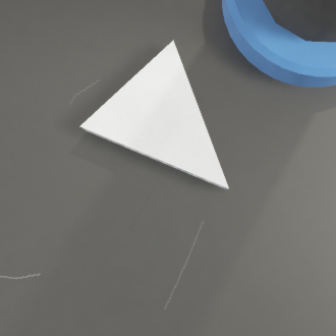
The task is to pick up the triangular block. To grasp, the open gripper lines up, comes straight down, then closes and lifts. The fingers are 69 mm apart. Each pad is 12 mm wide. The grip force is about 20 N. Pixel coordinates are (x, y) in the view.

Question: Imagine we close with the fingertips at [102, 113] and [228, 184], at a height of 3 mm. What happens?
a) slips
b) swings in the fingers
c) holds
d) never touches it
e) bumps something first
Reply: e
